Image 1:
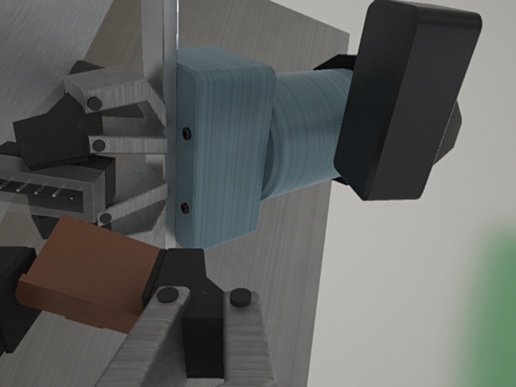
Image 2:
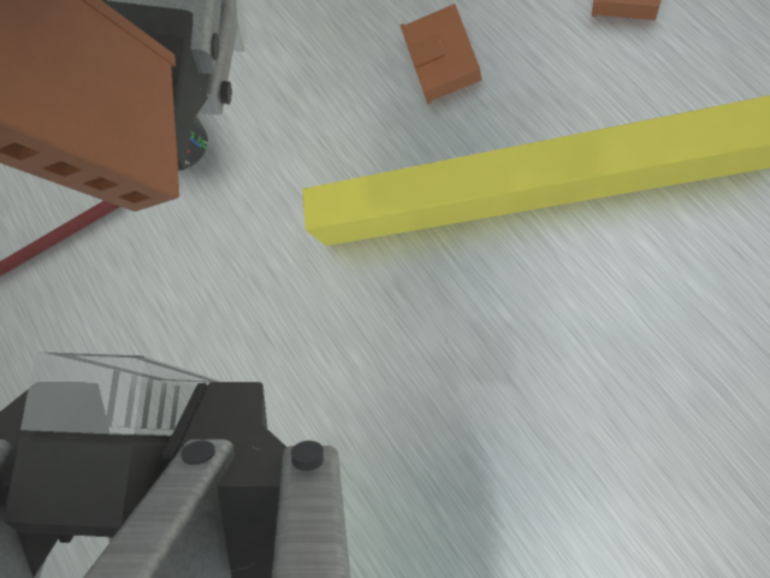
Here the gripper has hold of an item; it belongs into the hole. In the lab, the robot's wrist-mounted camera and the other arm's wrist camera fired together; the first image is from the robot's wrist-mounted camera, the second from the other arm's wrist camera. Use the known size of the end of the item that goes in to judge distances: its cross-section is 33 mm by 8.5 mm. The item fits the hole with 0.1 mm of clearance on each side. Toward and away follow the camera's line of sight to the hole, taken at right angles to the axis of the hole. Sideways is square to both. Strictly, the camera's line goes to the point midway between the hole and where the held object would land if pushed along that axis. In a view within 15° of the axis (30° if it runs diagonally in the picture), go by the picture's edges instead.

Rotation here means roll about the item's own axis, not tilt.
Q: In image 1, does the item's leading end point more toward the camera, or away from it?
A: away
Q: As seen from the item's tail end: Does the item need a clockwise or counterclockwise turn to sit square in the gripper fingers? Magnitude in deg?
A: counterclockwise, 27.4 degrees
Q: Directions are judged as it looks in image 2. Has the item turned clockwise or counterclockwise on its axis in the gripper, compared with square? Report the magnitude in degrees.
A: counterclockwise, 27.4 degrees
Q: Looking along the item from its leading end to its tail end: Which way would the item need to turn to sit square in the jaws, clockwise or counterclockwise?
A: clockwise
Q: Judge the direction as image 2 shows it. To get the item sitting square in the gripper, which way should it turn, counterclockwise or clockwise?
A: clockwise
